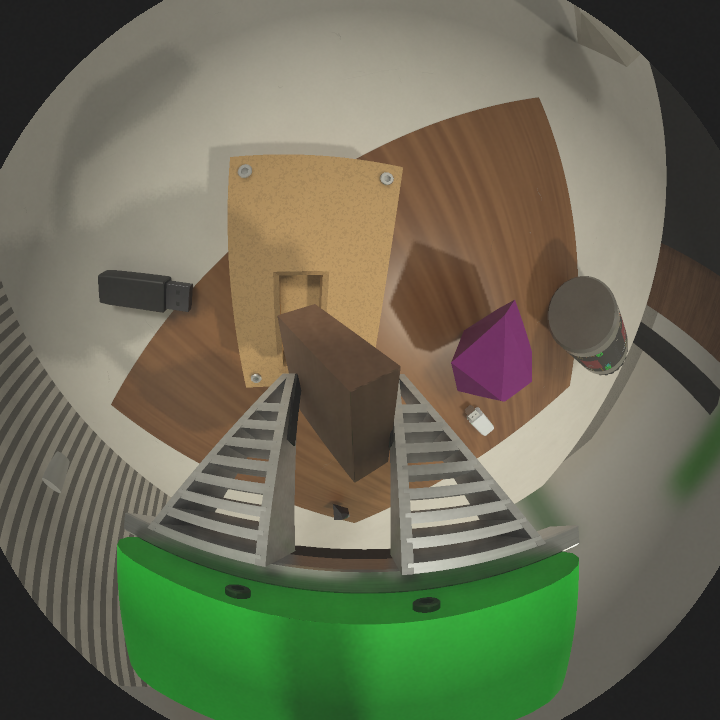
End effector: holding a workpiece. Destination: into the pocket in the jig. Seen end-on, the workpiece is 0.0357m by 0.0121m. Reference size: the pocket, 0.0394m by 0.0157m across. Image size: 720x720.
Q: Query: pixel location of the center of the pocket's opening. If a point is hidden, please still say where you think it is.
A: [300, 326]
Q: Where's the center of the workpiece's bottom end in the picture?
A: [303, 358]
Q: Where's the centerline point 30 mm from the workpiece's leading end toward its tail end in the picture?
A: [355, 416]
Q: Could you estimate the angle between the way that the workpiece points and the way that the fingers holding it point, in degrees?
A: 41°
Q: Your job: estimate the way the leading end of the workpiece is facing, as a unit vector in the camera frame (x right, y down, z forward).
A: [-0.59, -0.48, 0.65]
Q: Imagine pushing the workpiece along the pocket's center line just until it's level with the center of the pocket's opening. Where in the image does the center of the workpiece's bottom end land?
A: [301, 332]
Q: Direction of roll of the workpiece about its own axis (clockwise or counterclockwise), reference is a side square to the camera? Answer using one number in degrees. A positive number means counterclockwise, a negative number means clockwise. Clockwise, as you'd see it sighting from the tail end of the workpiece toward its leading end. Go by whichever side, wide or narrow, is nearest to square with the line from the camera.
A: -26
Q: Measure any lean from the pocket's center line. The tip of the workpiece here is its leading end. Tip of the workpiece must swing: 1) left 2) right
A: 2
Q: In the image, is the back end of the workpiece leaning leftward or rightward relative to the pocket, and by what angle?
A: Rightward, 21°
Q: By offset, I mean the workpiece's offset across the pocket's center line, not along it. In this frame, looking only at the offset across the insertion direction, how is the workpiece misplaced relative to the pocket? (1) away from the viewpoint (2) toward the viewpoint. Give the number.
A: 1
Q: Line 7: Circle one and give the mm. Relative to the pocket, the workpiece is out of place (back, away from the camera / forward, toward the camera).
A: Back, away from the camera, 2.6 mm
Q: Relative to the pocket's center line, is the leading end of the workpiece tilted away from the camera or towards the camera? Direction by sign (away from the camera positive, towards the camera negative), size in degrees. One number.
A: 0
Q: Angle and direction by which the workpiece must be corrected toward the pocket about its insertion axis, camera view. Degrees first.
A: 7° clockwise
